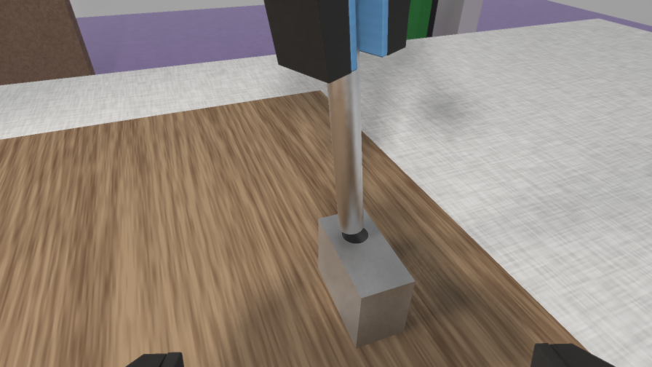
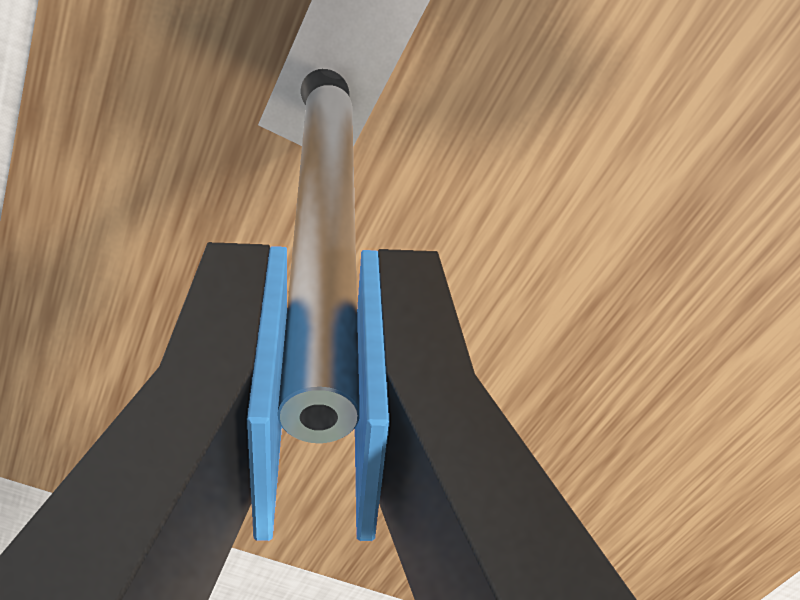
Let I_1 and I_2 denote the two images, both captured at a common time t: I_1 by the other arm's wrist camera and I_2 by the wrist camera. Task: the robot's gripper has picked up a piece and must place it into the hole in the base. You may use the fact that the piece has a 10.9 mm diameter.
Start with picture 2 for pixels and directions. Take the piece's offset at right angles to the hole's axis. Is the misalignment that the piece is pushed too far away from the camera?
Yes
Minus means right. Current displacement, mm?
-2 mm
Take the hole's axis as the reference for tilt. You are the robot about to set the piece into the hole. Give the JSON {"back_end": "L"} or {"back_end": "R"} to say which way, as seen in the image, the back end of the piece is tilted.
{"back_end": "R"}
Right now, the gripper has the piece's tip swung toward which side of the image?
Left
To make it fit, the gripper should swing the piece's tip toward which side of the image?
Right
